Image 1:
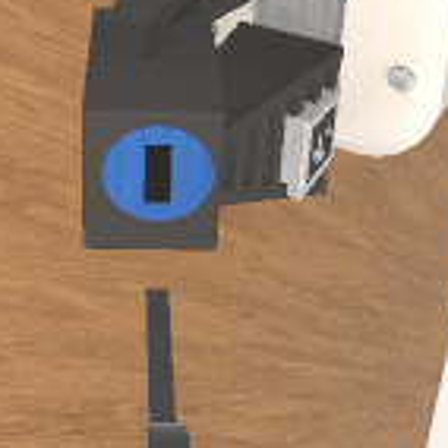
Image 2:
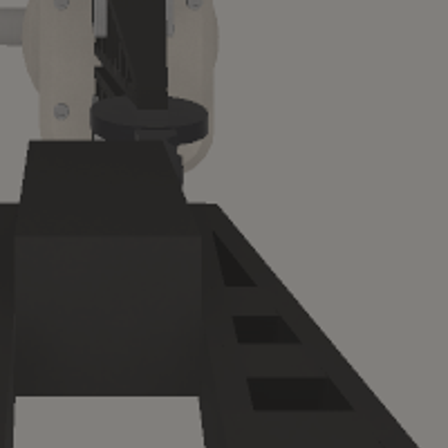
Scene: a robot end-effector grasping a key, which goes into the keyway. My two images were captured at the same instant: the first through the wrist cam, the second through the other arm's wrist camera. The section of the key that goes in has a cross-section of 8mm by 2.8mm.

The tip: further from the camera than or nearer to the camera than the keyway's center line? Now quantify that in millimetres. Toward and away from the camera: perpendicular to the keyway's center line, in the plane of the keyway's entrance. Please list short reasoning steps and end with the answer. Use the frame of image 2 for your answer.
Image 2: tip at [174, 186], keyway at [85, 201]
Image 1: tip at [155, 297], keyway at [158, 174]
Let g be the gap along the axis, d the offset away from image 2's camera, and s the offset to the right in image 2
s ≈ 14.4 mm
In image 2 it looks 1.3 mm out along the axis: 0.39 g - 0.91 d + 0.14 s = 1.3
In image 1 it looks 15.5 mm out along the axis: 0.55 g + 0.22 d + 0.81 s = 15.5
Solving: g = 5.7 mm, d = 3.2 mm
Answer: 3.2 mm further
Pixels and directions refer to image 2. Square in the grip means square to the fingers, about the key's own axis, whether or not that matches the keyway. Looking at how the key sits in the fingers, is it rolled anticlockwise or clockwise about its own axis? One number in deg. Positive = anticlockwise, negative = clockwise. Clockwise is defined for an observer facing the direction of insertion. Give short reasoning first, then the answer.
Across its tip, its midline runs from [167, 186] to [182, 186]
Square in the fingers, that would run from [167, 186] to [182, 186]
So it's rolled about 0°
Answer: 0
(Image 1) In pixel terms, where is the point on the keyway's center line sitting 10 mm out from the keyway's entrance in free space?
[158, 221]
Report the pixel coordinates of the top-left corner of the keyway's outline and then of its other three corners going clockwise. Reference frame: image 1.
[145, 144], [172, 145], [170, 203], [143, 203]
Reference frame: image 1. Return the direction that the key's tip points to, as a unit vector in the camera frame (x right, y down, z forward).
[-0.01, -0.47, 0.88]
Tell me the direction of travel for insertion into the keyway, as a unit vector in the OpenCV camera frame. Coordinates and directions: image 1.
[0.01, -0.46, 0.89]
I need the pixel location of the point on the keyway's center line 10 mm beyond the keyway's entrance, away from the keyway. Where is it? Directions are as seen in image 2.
[83, 176]
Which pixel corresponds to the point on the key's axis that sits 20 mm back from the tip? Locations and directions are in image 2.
[159, 146]
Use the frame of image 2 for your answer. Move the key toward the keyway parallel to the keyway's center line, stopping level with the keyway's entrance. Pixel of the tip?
[180, 201]
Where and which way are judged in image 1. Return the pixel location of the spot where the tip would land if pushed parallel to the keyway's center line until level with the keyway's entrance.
[155, 268]
